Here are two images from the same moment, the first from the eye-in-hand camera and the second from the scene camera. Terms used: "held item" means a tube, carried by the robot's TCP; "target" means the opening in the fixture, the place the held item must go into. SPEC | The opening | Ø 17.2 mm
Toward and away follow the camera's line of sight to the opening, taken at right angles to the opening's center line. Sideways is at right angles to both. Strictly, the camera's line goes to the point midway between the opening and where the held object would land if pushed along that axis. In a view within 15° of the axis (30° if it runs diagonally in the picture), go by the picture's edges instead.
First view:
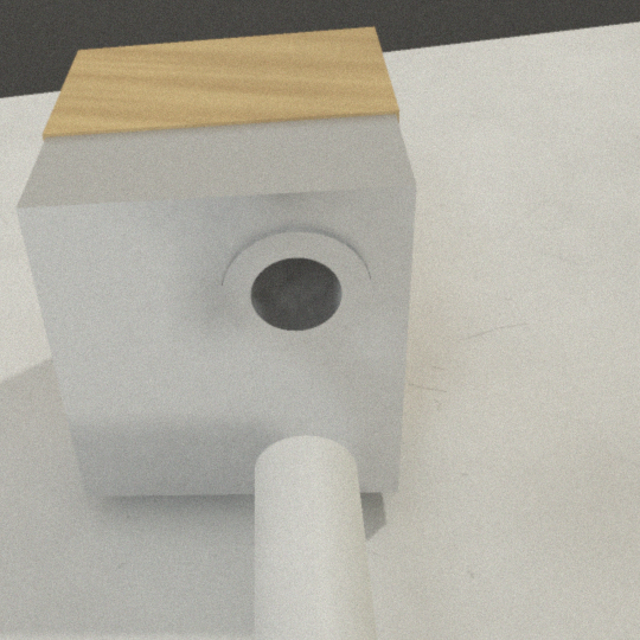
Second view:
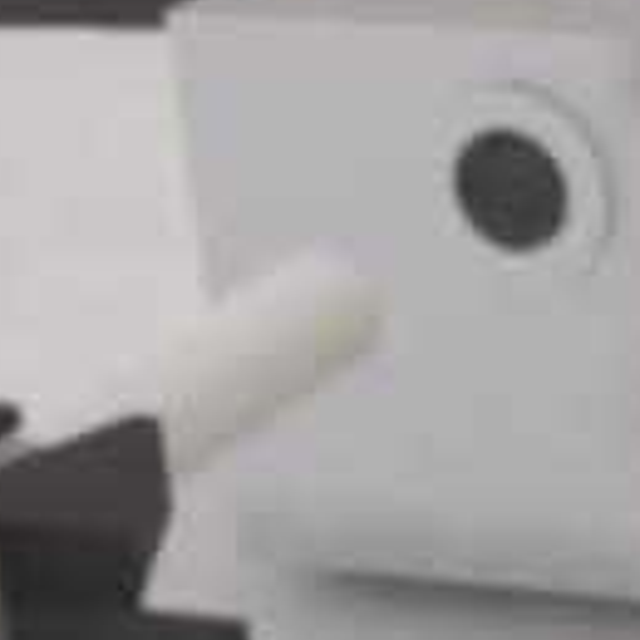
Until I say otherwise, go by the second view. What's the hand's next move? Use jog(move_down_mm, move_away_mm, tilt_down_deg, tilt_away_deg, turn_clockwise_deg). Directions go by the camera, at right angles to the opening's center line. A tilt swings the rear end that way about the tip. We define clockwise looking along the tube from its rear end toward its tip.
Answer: jog(0.1, -0.1, 0, 0, 0)
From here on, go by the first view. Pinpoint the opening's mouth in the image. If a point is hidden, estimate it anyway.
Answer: (296, 295)
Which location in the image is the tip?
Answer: (305, 471)
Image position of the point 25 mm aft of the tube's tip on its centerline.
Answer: (314, 618)
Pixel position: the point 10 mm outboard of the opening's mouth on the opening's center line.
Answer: (297, 327)
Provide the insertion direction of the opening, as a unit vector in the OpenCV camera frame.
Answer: [0.08, -0.60, 0.80]
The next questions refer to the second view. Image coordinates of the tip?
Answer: (325, 310)
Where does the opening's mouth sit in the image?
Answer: (510, 190)
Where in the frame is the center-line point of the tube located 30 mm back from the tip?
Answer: (186, 402)
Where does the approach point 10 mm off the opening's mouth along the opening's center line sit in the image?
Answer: (472, 215)
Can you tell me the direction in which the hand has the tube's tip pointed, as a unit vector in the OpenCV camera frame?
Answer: [0.36, -0.29, 0.89]
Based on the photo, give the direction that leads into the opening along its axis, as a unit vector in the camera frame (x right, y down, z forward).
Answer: [0.36, -0.28, 0.89]
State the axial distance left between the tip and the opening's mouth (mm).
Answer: 45 mm
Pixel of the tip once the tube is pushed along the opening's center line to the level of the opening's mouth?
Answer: (510, 190)
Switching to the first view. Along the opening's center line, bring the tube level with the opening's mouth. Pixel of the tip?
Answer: (295, 295)
